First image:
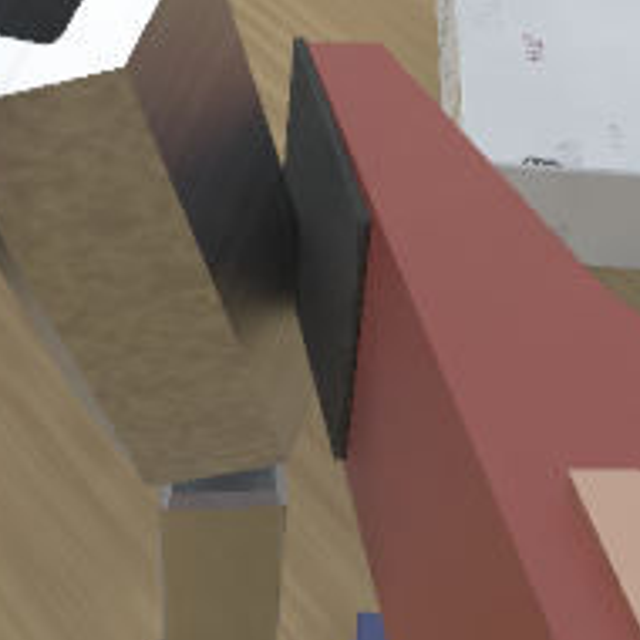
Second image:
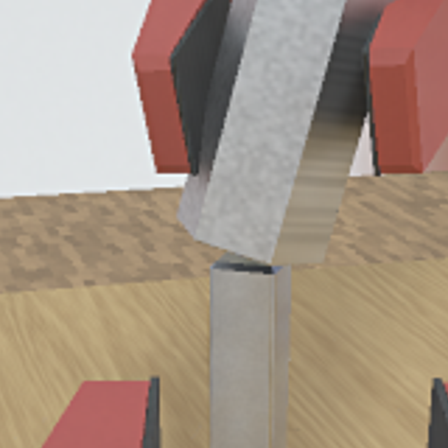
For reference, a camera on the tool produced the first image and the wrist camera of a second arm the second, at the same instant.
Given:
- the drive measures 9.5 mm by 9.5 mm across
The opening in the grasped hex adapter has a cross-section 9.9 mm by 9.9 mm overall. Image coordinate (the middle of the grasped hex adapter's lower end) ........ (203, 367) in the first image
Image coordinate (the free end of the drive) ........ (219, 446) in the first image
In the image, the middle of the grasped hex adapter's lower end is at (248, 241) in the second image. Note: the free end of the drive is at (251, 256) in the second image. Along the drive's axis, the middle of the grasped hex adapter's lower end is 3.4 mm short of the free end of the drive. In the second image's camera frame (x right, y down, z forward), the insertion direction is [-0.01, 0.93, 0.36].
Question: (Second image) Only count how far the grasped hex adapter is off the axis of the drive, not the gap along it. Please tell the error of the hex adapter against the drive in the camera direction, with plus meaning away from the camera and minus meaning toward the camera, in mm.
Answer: -4.9 mm
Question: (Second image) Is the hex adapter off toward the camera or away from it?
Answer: toward
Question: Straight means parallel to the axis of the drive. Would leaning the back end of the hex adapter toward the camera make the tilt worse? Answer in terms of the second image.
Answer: No
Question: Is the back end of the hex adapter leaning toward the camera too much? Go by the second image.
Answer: No
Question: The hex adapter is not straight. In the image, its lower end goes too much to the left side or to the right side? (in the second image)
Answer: left
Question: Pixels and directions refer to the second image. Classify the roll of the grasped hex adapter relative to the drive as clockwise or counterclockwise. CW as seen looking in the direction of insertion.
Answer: clockwise
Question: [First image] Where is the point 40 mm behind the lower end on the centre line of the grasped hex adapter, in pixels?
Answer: (53, 41)
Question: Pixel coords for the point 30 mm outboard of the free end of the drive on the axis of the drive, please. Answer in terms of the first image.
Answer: (224, 184)
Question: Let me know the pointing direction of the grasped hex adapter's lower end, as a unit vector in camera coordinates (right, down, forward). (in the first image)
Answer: [0.30, 0.63, 0.72]
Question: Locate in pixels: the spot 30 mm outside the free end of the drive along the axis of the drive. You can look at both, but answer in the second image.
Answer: (255, 34)
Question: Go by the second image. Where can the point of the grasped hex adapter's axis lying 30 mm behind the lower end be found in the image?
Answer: (310, 19)
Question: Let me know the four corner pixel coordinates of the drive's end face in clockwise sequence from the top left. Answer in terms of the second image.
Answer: (215, 261), (232, 246), (286, 251), (271, 266)
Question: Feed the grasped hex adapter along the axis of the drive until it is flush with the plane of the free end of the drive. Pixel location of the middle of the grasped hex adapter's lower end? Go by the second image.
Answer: (247, 266)
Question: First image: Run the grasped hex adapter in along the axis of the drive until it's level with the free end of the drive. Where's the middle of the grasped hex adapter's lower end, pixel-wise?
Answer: (202, 392)
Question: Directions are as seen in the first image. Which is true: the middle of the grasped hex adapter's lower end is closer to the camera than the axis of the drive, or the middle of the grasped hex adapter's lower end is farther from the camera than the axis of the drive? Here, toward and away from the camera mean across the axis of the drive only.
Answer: farther
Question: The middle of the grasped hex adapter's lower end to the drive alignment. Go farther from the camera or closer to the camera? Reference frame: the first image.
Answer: closer
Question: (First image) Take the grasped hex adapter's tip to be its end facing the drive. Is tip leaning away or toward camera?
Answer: away
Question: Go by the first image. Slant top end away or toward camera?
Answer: away
